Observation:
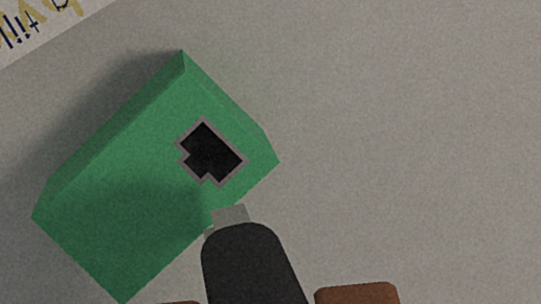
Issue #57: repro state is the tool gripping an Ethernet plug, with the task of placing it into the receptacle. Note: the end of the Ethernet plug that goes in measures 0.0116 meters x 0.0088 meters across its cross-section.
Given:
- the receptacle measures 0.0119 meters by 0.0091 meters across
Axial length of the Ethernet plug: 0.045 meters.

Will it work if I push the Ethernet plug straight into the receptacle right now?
No. Roll the Ethernet plug 31 degrees counterclockwise, as seen from its rear end. Move the Ethernet plug 12.4 mm towards the camera. Then guide it straight in.
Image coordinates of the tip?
(233, 234)
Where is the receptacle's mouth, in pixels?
(211, 152)
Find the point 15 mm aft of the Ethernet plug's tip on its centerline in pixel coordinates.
(245, 274)
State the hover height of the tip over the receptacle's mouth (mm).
12.6
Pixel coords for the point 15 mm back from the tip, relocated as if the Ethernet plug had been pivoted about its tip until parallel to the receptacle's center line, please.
(243, 275)
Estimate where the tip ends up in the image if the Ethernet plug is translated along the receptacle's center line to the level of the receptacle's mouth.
(226, 207)
